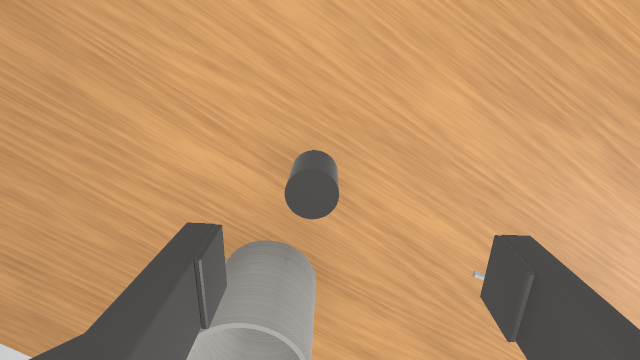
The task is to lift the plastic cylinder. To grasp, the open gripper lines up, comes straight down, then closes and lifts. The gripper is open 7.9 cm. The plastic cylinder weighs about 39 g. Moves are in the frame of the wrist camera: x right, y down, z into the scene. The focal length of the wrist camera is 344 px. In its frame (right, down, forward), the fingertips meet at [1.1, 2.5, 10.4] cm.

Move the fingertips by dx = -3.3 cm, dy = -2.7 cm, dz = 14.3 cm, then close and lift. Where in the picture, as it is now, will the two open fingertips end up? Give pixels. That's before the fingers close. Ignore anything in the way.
[234, 175] and [343, 179]

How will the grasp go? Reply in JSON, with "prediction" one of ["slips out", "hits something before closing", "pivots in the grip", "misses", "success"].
{"prediction": "success"}
